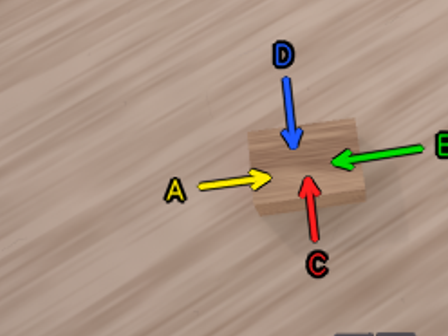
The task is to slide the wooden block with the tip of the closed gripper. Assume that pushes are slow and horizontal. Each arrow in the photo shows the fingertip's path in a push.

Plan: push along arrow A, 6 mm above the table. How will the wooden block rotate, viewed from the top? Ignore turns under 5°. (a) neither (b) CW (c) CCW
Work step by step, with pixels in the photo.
The push goes from [201, 186] to [267, 177].
In the photo, it goes mostly right.
The center of mass is at [307, 167].
The push's line passes through the center of mass.
Pushing right, through the center of mass, slides it with almost no turn.
Answer: a
